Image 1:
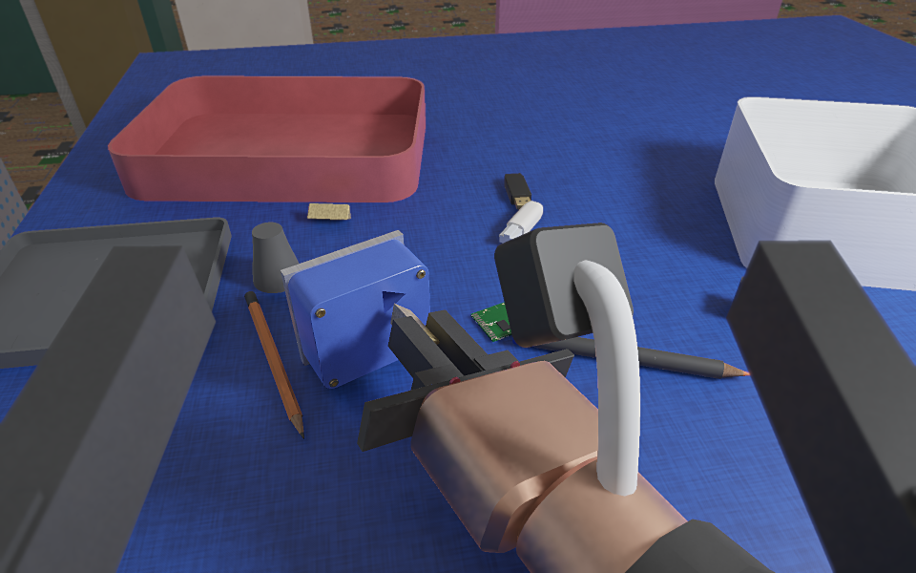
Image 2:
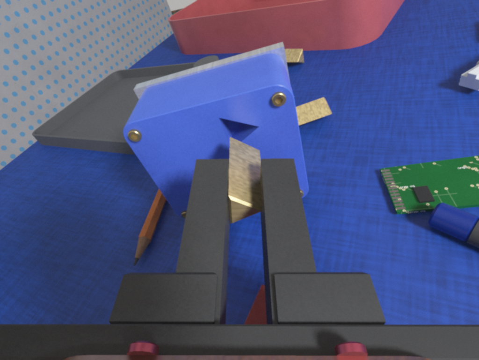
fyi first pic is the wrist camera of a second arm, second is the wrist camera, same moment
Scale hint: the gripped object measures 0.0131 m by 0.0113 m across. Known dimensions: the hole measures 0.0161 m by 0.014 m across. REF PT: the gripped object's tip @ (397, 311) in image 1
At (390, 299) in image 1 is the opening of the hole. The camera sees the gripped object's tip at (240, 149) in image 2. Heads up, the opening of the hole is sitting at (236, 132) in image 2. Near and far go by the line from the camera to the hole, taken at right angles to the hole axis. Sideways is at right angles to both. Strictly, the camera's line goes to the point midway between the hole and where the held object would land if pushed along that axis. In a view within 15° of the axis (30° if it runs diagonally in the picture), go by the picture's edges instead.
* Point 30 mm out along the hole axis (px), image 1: (419, 331)
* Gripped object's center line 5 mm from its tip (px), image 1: (402, 316)
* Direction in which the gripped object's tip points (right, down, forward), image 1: [-0.57, -0.50, 0.66]
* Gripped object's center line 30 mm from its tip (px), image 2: (241, 206)
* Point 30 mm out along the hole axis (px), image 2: (235, 185)
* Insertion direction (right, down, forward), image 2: [0.00, -0.69, 0.72]
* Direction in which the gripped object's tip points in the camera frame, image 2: [-0.01, -0.67, 0.74]
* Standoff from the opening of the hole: 6 mm
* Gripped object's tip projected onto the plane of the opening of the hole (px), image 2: (240, 140)
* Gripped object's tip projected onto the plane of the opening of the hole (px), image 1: (392, 305)

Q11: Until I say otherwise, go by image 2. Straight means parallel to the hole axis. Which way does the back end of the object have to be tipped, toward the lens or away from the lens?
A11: Away from the lens

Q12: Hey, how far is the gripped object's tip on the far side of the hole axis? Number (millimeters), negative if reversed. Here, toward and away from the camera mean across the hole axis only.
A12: 4

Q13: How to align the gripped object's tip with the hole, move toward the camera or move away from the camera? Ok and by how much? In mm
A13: Toward, 4 mm

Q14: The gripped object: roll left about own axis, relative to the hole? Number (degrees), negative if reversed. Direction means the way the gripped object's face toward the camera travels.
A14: -14.7

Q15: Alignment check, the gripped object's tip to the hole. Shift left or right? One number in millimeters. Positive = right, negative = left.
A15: -2
